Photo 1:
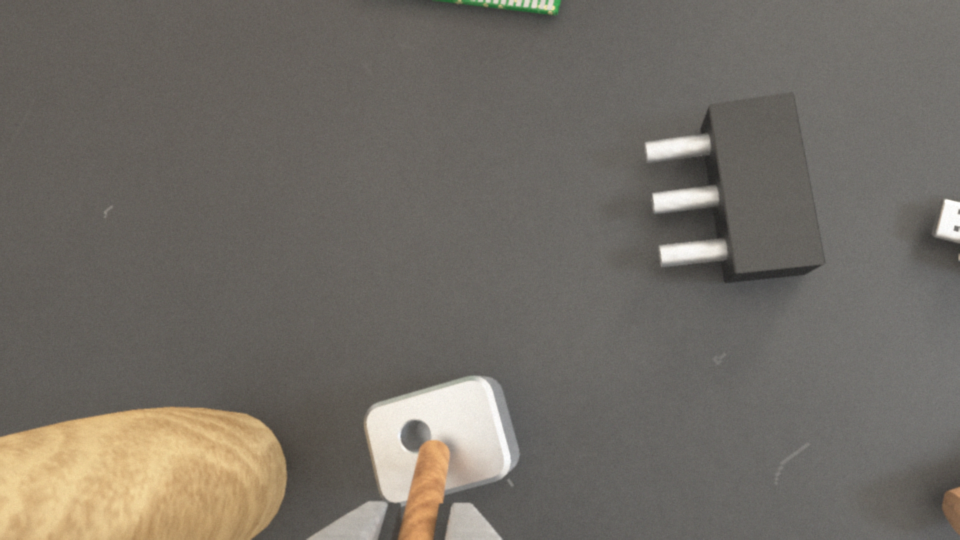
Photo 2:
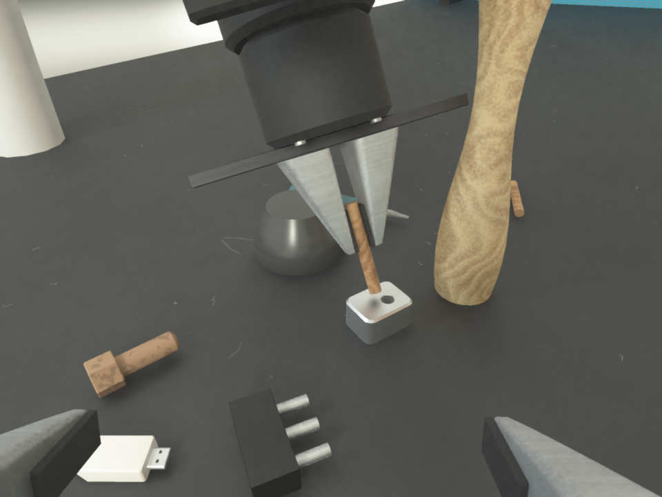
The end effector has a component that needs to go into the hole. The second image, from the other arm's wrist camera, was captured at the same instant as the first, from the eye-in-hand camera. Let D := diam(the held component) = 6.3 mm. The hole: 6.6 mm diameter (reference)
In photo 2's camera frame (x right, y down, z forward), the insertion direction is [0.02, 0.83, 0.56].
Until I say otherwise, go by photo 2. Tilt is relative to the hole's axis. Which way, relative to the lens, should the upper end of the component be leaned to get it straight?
Toward the lens

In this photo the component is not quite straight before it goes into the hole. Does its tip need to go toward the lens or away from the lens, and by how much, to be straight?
Away from the lens, 18°
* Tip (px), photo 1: (434, 454)
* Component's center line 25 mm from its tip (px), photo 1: (419, 531)

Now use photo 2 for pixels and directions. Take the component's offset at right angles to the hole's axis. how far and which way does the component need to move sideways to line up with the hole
6.1 mm right
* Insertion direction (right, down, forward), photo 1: [0.19, 0.18, 0.97]
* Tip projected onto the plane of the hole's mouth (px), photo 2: (375, 297)
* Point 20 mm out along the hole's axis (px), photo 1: (382, 444)
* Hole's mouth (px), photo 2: (387, 299)
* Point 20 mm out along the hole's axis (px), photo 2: (389, 267)

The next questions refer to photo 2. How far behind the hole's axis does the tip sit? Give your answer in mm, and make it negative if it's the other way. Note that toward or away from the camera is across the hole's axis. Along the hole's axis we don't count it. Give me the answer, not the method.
+0.6

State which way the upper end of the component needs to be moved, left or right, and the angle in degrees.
Right, 17 degrees

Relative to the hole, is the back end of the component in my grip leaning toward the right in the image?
No
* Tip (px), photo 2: (375, 291)
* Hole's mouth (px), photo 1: (414, 436)
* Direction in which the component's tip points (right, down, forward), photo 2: [0.28, 0.93, 0.23]
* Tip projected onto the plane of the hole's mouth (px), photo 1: (439, 452)

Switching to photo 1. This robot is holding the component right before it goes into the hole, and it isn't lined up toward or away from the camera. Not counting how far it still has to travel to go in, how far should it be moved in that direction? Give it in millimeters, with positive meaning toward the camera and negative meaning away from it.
-4.1 mm
